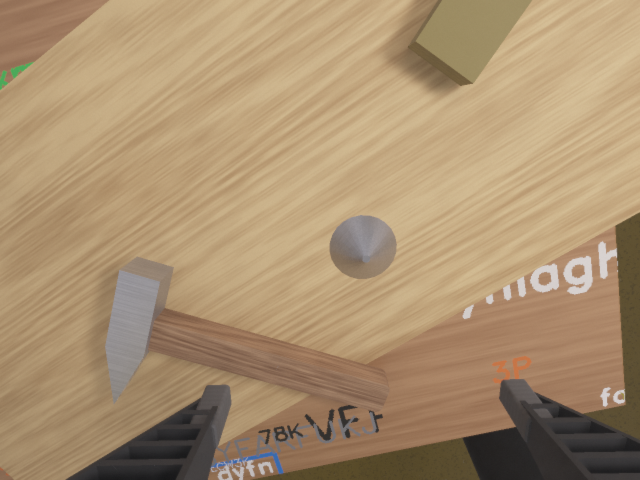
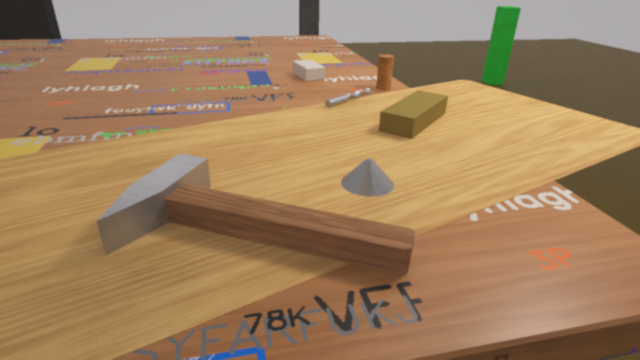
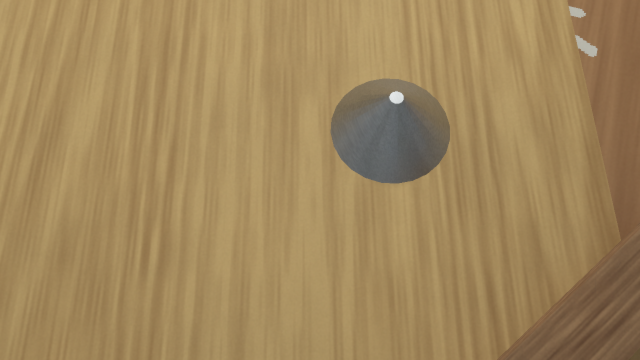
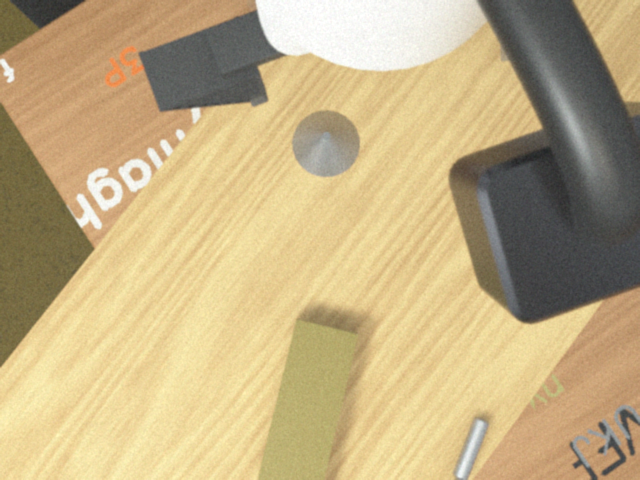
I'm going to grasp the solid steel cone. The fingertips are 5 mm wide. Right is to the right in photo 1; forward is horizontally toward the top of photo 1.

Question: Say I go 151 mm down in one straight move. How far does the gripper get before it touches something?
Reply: About 144 mm
